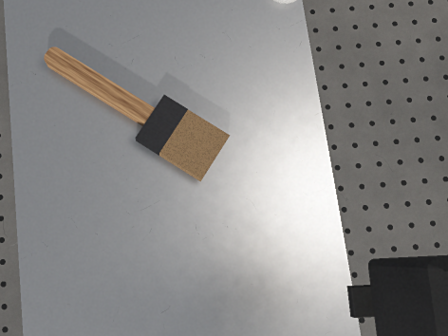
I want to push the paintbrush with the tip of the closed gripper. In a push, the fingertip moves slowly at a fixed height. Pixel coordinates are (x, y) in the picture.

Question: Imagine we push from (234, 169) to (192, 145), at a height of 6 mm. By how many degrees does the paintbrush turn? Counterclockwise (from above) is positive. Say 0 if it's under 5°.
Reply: 0

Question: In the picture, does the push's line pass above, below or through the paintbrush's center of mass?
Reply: Through it

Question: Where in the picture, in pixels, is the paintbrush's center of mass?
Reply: (148, 116)

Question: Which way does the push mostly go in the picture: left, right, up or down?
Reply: left
